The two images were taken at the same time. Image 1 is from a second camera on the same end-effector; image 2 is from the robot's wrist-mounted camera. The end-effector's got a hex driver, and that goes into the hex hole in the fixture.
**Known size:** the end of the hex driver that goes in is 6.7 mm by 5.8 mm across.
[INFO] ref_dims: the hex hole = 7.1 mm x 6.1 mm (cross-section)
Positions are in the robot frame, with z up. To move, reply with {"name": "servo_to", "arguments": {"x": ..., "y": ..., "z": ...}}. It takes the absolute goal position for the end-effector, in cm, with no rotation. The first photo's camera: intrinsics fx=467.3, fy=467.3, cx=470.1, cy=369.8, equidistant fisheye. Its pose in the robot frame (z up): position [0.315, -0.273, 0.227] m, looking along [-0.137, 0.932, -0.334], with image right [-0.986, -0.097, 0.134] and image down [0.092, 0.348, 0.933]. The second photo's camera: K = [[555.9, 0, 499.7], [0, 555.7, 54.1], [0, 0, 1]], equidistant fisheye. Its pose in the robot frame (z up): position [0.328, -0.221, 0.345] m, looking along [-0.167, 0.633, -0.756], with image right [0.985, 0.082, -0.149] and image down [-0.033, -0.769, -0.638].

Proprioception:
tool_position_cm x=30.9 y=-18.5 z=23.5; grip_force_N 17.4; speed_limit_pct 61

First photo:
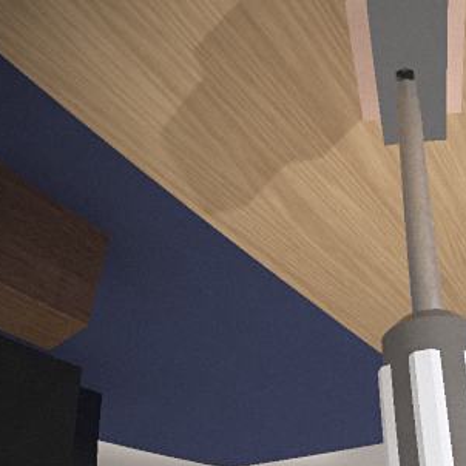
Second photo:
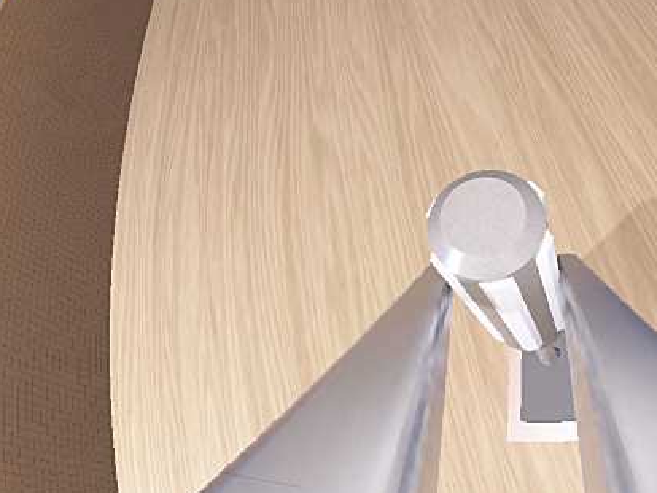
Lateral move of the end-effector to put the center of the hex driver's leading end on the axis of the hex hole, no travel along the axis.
{"name": "servo_to", "arguments": {"x": 30.9, "y": -18.0, "z": 23.5}}
